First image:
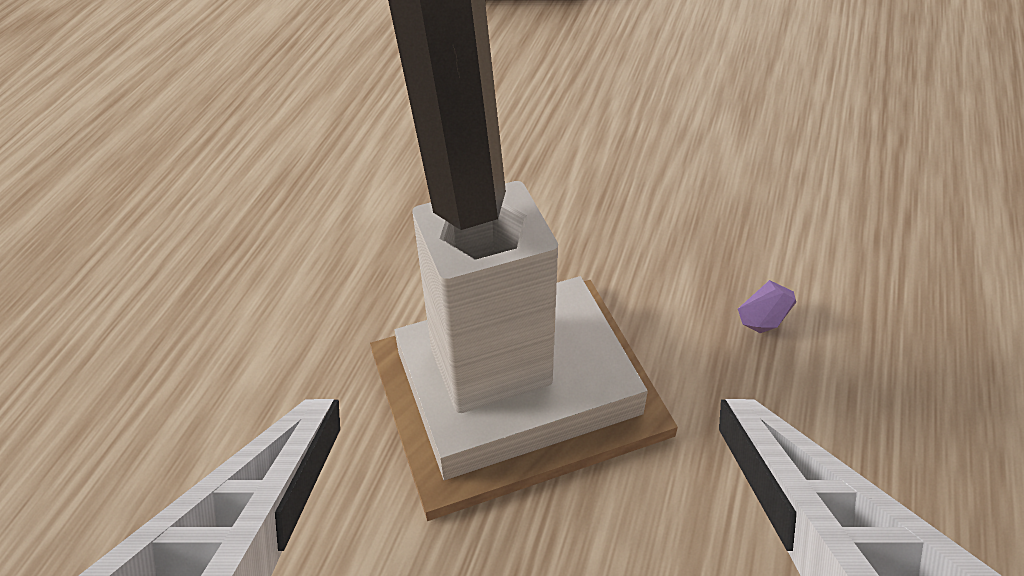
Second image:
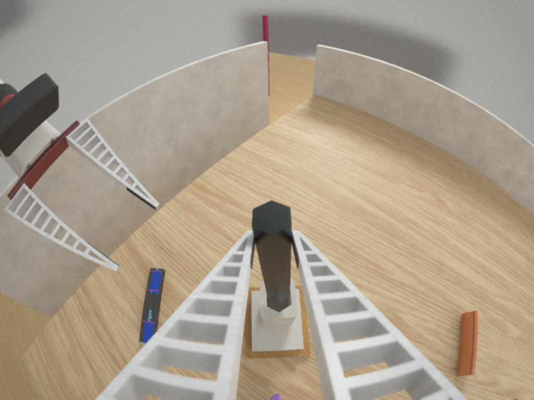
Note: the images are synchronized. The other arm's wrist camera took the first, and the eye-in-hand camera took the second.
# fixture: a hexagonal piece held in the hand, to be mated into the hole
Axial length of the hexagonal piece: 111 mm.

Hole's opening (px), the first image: [483, 227]
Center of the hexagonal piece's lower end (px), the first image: [469, 201]
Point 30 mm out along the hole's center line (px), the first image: [480, 153]
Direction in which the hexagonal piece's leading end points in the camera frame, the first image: [0.07, 0.61, 0.79]
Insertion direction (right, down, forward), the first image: [0.01, 0.67, 0.74]
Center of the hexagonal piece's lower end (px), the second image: [278, 291]
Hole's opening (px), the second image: [278, 298]
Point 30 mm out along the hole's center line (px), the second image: [279, 290]
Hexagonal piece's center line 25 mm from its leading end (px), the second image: [277, 281]
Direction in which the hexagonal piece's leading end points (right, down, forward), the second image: [0.07, 0.69, 0.72]
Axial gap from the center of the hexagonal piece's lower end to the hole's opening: 11.9 mm
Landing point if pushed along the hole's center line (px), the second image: [278, 294]
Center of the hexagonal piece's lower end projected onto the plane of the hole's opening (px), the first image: [471, 229]
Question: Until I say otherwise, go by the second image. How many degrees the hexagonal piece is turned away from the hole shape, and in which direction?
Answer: 2° clockwise
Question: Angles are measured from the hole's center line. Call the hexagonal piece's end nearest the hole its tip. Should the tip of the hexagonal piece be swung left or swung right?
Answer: It should be swung left.
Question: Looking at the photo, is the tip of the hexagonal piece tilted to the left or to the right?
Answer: To the right.
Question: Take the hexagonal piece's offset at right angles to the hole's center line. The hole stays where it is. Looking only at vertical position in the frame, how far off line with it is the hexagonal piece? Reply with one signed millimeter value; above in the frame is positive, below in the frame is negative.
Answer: +4.1 mm
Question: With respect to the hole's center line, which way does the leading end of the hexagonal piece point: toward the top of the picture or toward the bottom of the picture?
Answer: Down
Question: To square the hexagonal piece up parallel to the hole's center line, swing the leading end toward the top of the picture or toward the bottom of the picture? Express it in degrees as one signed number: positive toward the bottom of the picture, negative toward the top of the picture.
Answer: -5
